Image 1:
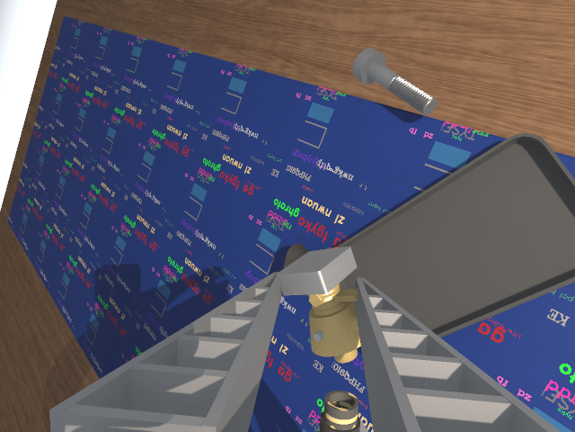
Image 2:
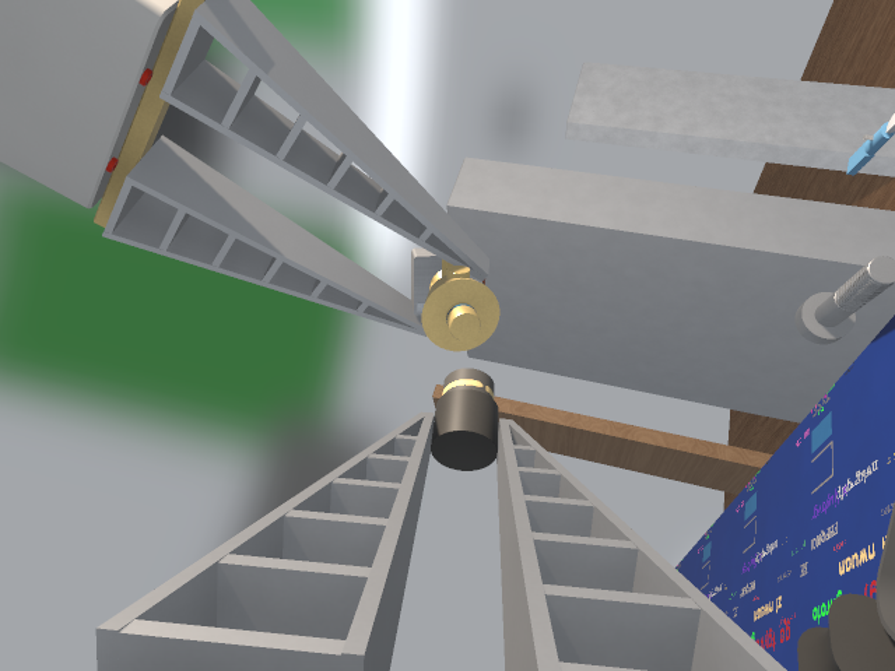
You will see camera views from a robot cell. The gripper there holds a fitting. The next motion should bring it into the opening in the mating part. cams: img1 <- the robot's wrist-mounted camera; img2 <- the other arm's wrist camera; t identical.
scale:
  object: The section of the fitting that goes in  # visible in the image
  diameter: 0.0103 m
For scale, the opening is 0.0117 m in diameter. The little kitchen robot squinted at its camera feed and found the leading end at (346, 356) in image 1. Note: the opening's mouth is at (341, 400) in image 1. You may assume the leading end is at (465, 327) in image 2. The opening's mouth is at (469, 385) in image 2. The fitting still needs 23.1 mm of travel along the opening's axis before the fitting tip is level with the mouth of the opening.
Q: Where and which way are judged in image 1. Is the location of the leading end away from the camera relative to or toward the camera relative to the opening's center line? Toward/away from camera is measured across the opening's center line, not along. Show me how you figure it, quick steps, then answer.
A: Image 1: leading end at (346, 356), opening at (341, 400)
Image 2: leading end at (465, 327), opening at (469, 385)
Let g be the gap along the axis, d the offset away from image 1's camera, and s the offset to the right in image 1
s ≈ 0.7 mm
In image 1 it looks 17.5 mm out along the axis: 0.84 g + 0.54 d = 17.5
In image 2 it looks -2.6 mm across the axis (right is positive): 0.87 d + 0.49 s = -2.6
Solving: g = 23.0 mm, d = -3.4 mm
Answer: toward

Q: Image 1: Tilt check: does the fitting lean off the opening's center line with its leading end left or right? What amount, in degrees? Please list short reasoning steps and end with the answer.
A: Leading end at (346, 356)
30 mm back along its center line: (324, 293)
If it were straight, that would be at (351, 290)
The difference has a component of 26.3 px left
At about 2.4 px/mm, that's 26.3 / 2.4 = 11.0 mm
Its back end leans asin(11.0 / 30) = 22° that way, so its leading end points right
Answer: right, 22°
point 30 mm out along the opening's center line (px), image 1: (346, 337)
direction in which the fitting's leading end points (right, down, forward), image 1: [0.33, 0.93, 0.14]
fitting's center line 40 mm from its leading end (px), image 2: (446, 281)
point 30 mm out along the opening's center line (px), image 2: (474, 318)
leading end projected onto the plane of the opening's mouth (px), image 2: (460, 379)
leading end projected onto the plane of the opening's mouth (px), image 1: (342, 405)
